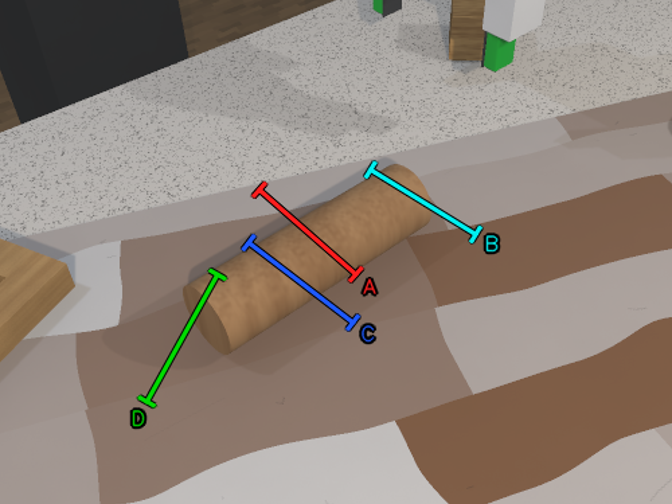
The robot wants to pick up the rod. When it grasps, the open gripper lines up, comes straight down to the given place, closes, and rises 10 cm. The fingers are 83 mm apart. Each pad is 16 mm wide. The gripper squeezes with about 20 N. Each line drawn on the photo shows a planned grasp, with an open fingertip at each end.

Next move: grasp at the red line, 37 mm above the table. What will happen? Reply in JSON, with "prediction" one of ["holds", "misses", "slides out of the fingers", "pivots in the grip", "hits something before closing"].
{"prediction": "slides out of the fingers"}
